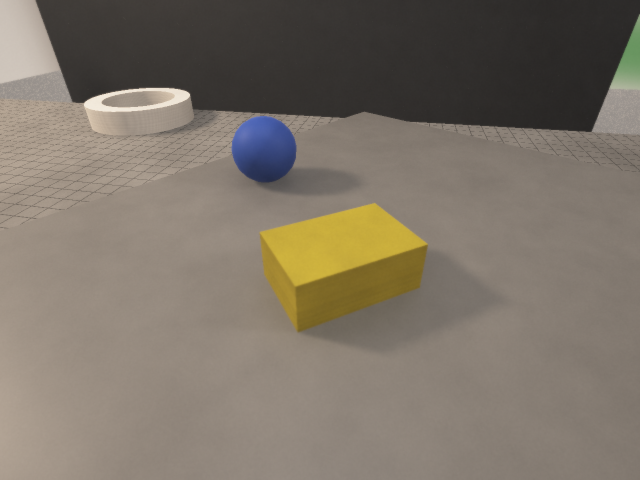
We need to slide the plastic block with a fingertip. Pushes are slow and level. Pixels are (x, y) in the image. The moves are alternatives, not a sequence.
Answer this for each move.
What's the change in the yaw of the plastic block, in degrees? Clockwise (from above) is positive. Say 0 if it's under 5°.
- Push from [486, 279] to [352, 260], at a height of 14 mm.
-22
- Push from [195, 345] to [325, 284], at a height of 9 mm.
-8
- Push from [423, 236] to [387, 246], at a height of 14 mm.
0
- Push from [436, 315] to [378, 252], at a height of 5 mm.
-45
